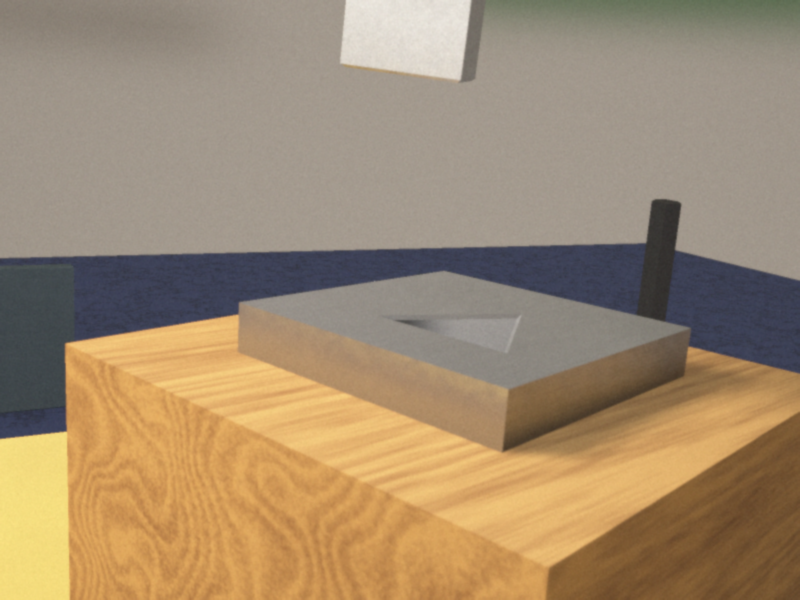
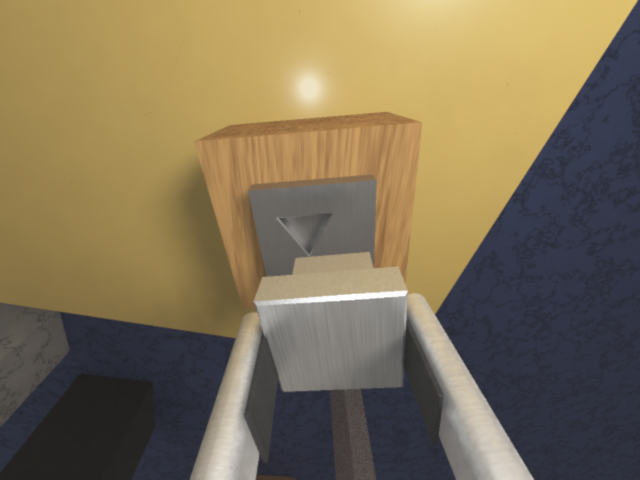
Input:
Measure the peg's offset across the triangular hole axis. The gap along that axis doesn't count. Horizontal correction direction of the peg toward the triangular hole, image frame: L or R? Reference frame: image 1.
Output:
R
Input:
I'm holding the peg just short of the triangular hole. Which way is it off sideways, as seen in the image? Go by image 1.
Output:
Left.
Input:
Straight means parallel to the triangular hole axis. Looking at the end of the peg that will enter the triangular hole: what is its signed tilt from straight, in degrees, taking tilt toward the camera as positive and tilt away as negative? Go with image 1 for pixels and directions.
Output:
-3°
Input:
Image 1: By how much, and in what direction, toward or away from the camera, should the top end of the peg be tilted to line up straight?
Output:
3° away from the camera
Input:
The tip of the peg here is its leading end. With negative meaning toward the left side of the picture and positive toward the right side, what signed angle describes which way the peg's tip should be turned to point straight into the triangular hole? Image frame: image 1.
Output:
+3°
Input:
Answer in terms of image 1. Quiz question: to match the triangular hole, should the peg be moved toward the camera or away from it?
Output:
Toward it
